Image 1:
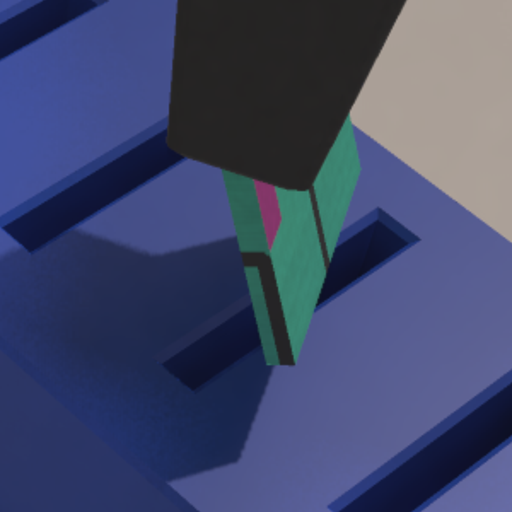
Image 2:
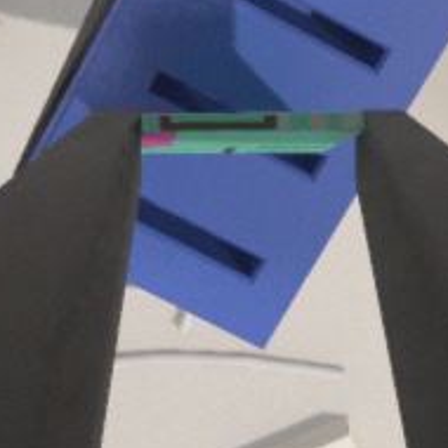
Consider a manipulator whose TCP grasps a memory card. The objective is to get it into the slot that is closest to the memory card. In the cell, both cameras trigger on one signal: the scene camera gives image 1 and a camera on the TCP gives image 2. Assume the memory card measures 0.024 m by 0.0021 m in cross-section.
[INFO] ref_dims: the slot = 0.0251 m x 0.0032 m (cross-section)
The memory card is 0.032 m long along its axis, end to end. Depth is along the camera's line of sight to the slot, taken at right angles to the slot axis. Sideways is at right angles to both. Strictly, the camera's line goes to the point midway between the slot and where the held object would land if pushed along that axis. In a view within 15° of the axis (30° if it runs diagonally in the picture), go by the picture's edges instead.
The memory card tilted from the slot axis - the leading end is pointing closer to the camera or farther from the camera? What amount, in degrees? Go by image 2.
Farther, 23°

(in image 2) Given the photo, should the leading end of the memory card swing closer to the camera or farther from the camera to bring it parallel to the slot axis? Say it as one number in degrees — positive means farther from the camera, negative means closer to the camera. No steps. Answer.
-23

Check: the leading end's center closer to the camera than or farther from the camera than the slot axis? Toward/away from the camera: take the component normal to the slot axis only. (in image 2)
Farther

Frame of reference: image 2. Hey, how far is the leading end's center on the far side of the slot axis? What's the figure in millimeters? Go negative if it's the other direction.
1.1

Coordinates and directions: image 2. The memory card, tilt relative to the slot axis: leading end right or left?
Left

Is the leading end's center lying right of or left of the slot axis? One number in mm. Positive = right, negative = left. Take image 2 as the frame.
-0.7

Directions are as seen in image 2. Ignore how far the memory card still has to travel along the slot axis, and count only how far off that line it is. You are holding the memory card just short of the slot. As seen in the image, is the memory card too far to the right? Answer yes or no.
No

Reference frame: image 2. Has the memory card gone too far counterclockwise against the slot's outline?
Yes

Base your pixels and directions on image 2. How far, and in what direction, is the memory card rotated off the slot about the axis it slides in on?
29 degrees counterclockwise
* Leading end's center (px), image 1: [316, 264]
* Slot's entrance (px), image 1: [290, 296]
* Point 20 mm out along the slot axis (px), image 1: [349, 109]
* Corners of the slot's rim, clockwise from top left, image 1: [162, 358], [379, 214], [410, 238], [194, 385]
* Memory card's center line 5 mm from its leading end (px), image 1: [304, 210]
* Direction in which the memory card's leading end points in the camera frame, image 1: [0.27, 0.84, 0.46]
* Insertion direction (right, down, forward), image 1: [-0.07, 0.74, 0.67]
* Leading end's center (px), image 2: [230, 144]
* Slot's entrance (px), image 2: [236, 125]
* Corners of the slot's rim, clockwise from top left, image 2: [158, 71], [323, 157], [311, 177], [147, 92]
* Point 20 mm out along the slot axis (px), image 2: [236, 177]
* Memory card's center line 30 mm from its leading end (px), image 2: [252, 123]
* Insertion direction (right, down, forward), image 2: [0.00, -0.23, 0.97]
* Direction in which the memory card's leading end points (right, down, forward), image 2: [-0.08, 0.18, 0.98]
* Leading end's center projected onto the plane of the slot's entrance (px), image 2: [231, 133]
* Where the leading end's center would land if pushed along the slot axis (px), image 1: [302, 307]

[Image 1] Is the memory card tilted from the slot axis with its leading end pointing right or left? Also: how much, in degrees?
Right, 23°
